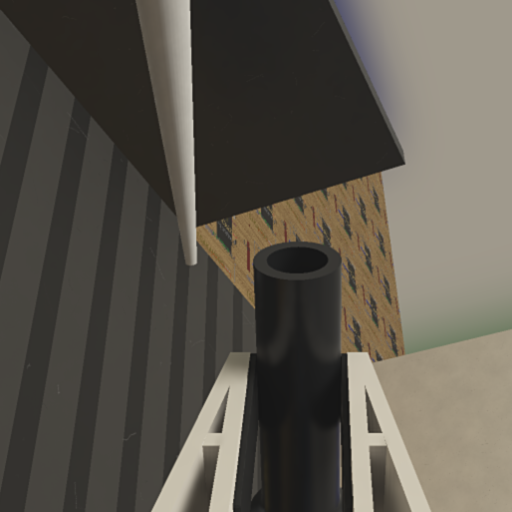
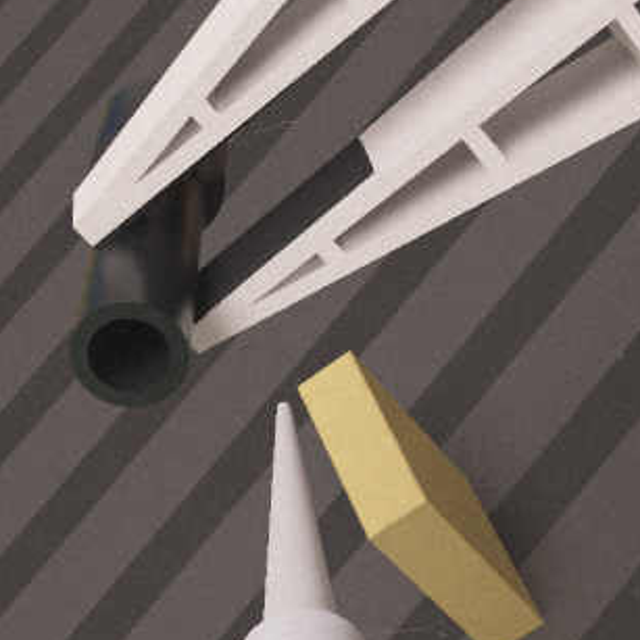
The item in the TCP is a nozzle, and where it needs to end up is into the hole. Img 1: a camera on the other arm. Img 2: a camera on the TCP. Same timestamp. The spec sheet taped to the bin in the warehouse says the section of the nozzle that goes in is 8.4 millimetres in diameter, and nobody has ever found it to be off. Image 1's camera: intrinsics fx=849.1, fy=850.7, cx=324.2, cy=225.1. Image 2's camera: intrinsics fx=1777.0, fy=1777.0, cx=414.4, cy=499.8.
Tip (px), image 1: (191, 262)
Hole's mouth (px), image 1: (297, 259)
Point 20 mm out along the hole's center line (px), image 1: (295, 145)
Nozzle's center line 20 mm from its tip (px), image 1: (177, 138)
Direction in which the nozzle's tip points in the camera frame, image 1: [0.03, 0.91, 0.42]
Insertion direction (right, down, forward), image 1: [0.00, 0.92, 0.40]
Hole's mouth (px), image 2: (129, 355)
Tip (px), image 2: (283, 407)
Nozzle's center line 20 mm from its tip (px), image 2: (290, 496)
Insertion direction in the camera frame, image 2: [-0.06, -0.54, 0.84]
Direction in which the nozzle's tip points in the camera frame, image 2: [-0.10, -0.55, 0.83]
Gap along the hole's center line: 5.1 mm
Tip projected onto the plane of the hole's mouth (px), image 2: (283, 387)
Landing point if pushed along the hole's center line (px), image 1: (193, 292)
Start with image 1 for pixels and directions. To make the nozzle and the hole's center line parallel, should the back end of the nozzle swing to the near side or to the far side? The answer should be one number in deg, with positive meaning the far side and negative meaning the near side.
1
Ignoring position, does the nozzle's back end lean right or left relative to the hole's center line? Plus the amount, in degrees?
Left, 2 degrees
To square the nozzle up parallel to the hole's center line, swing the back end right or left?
Right
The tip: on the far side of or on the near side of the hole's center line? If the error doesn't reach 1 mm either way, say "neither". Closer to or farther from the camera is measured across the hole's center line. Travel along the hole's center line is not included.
Near side
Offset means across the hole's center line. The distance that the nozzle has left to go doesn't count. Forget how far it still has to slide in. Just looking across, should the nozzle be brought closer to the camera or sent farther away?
farther away
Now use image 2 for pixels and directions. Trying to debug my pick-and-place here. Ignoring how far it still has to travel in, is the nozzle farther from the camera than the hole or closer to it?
Farther
